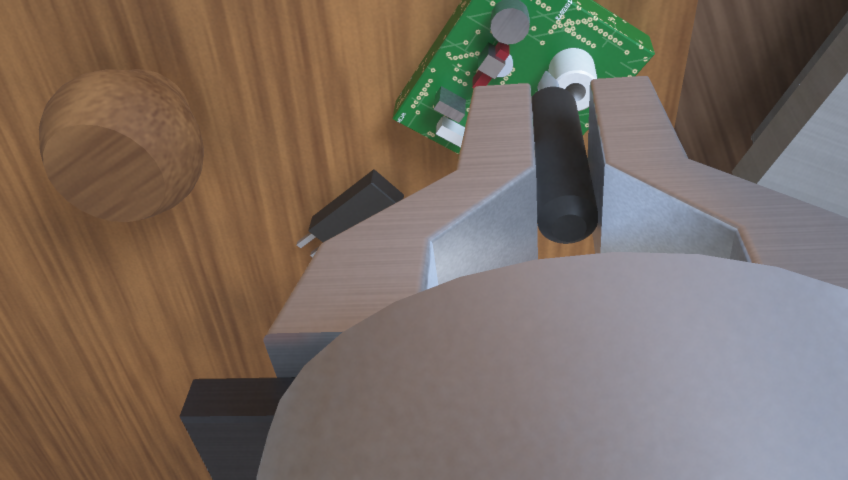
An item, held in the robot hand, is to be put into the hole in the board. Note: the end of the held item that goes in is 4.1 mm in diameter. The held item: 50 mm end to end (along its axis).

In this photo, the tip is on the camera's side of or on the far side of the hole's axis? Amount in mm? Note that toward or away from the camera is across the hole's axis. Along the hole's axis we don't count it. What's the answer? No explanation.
6.9 mm to the camera's side
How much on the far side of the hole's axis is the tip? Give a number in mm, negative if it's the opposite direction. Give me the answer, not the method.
-6.9
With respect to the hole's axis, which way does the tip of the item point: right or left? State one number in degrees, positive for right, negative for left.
-1
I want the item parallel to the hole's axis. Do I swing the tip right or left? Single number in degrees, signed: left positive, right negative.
-1
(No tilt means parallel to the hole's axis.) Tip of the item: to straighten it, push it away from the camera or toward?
Toward
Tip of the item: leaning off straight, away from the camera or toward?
Away
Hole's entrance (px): (574, 92)
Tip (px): (546, 72)
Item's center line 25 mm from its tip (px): (555, 138)
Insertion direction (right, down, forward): [0.07, -0.65, 0.75]
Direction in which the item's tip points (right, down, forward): [0.06, -0.62, 0.78]
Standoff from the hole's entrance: 2.3 mm
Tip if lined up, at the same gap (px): (575, 98)
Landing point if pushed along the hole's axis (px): (545, 66)
